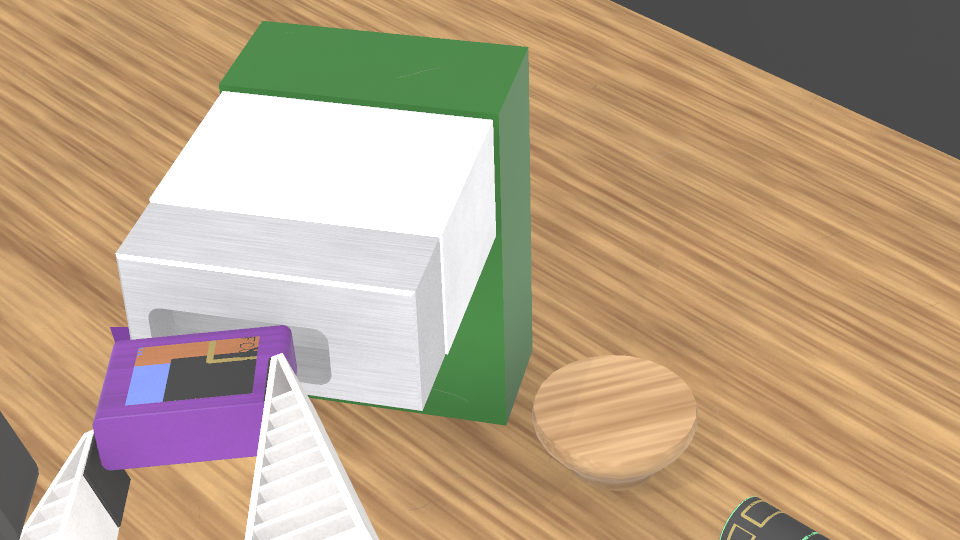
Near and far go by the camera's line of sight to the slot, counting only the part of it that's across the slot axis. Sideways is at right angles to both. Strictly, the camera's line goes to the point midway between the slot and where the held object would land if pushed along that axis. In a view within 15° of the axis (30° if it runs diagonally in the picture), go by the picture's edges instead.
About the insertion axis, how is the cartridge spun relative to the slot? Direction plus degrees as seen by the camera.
CCW 4.4°
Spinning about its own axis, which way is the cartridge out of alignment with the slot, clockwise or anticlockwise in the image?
It's out anticlockwise.
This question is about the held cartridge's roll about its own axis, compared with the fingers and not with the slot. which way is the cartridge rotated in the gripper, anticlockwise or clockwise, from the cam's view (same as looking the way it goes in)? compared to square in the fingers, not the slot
clockwise
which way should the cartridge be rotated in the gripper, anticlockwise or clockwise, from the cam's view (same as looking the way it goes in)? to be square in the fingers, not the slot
anticlockwise
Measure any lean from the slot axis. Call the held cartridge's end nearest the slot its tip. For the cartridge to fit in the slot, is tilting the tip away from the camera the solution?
No
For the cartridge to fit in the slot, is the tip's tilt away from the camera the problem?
Yes
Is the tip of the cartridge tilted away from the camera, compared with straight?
Yes
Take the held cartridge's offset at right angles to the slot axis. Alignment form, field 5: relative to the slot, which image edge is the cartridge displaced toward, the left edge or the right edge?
Left edge
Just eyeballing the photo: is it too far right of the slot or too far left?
It's too far left.
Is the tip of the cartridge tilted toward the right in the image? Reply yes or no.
no
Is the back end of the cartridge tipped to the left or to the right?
right
